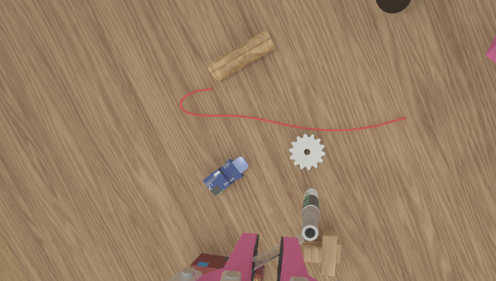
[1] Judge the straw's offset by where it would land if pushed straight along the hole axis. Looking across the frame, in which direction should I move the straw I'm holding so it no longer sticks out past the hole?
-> To the right.
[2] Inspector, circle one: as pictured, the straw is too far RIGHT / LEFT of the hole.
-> Left
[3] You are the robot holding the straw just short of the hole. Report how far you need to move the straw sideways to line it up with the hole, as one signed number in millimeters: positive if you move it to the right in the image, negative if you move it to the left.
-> +6.4 mm
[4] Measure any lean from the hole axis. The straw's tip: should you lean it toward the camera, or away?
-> toward
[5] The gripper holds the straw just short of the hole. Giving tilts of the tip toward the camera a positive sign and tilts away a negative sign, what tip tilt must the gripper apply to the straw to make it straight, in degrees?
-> +12°
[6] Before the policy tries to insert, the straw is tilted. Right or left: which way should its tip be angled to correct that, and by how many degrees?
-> Left, 15 degrees
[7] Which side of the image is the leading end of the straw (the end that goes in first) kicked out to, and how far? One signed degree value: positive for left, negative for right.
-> -15°
